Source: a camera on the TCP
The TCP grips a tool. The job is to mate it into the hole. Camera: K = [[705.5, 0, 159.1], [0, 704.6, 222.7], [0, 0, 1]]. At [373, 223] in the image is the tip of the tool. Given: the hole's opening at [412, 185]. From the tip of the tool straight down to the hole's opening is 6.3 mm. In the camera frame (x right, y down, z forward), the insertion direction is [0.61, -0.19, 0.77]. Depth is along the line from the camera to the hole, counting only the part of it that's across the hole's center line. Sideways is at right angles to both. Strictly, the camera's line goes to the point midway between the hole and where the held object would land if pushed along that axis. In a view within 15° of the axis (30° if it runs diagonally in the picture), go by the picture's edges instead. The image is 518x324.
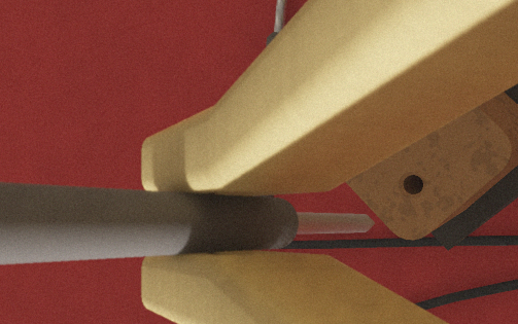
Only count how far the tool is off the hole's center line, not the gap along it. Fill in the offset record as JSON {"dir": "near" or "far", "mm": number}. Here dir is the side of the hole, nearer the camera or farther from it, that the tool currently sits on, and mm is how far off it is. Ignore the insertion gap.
{"dir": "far", "mm": 8}
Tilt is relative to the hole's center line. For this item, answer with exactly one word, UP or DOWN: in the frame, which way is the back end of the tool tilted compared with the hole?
UP
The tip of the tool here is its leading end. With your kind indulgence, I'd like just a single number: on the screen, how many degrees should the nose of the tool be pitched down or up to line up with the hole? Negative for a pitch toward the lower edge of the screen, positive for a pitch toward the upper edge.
+10.5°
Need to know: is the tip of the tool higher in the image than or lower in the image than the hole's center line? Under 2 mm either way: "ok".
Lower
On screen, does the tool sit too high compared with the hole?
No
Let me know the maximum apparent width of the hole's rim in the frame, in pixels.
20 px
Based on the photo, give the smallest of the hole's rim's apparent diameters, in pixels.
19 px
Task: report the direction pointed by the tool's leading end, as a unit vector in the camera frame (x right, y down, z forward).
[0.63, 0.00, 0.78]
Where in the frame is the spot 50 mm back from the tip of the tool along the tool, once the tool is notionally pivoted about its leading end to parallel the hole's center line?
[242, 291]
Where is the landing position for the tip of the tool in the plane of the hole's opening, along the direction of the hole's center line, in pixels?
[385, 217]
